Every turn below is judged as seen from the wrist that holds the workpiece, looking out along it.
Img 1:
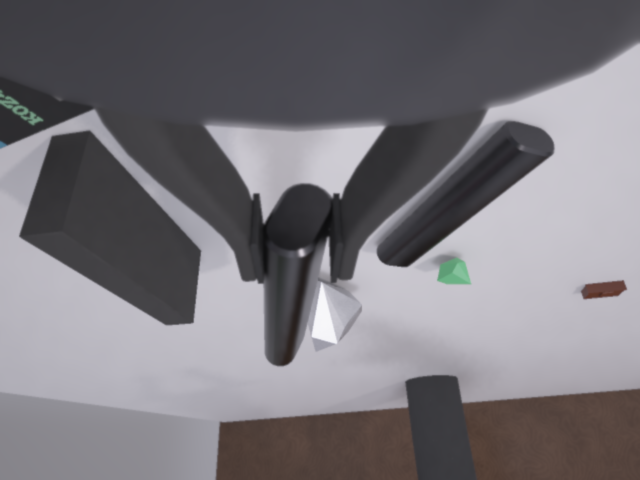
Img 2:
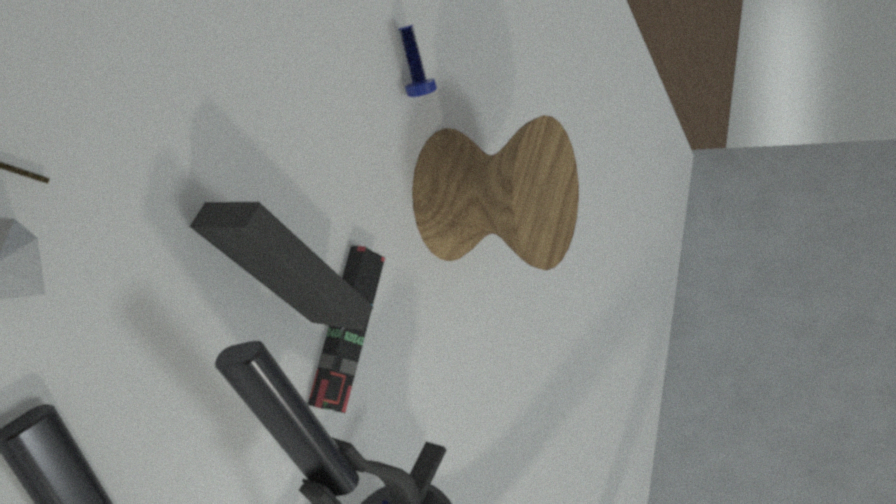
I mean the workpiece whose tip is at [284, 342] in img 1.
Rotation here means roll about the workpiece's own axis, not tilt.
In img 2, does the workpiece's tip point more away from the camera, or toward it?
toward
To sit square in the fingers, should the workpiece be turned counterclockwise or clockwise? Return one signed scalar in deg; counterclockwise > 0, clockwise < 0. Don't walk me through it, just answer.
26
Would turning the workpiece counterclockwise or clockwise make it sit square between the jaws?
counterclockwise
